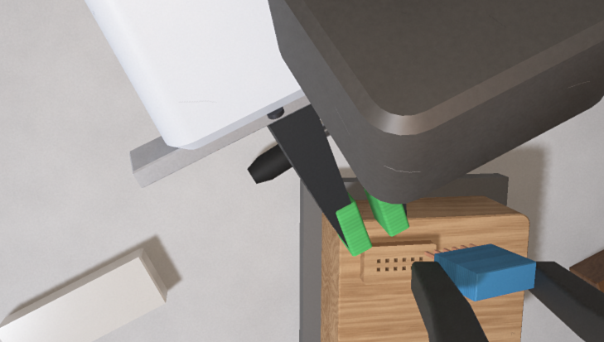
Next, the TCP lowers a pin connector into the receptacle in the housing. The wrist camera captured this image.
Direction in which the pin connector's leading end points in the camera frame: [-0.43, -0.18, 0.89]
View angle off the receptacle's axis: 28°
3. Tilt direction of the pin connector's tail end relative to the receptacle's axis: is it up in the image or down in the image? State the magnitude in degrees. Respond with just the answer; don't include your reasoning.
Down, 1°
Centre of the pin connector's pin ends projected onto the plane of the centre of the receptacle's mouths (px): [398, 216]
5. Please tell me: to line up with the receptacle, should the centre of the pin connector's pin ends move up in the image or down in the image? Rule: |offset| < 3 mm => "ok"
Down
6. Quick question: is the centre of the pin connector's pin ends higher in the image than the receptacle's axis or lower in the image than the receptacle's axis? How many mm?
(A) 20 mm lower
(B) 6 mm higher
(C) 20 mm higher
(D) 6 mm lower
C
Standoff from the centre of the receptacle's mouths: 46 mm
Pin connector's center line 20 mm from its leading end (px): [495, 276]
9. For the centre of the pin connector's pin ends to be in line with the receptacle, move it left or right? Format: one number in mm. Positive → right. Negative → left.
+1
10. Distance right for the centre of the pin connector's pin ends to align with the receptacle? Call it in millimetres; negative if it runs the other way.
+1
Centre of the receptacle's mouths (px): [400, 264]
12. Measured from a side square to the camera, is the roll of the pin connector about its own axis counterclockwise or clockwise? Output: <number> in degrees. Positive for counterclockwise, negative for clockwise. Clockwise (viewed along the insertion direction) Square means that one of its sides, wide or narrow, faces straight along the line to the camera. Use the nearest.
+27
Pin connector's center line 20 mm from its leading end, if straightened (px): [478, 277]
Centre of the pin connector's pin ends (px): [448, 254]
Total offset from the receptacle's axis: 20 mm
